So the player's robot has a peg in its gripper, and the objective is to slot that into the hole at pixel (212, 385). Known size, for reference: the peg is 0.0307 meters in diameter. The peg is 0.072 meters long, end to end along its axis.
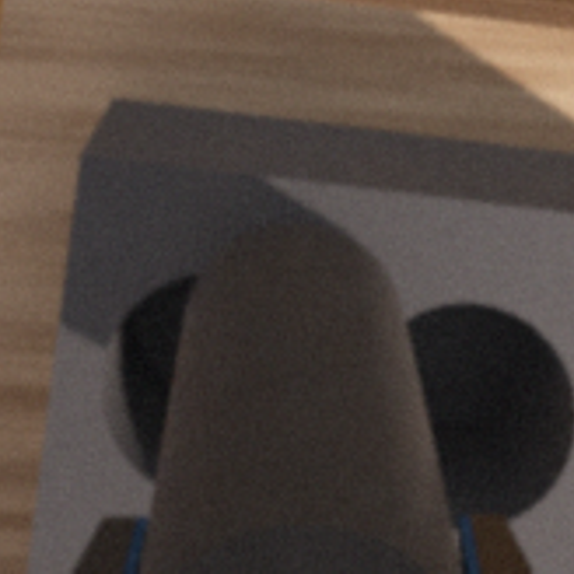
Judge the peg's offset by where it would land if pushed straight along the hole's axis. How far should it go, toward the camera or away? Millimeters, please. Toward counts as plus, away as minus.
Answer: -8 mm

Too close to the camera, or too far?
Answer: Too close.

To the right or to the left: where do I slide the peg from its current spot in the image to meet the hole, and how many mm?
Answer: To the left, 11 mm

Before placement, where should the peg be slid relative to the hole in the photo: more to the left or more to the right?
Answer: It should be slid more to the left.

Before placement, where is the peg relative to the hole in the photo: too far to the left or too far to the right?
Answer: It's too far to the right.
